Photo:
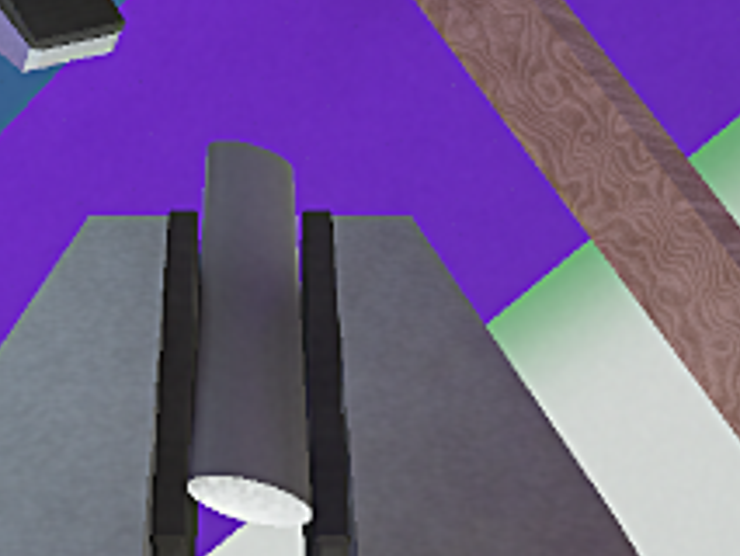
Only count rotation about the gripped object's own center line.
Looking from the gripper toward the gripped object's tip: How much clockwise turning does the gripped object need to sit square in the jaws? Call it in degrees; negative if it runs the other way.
-19
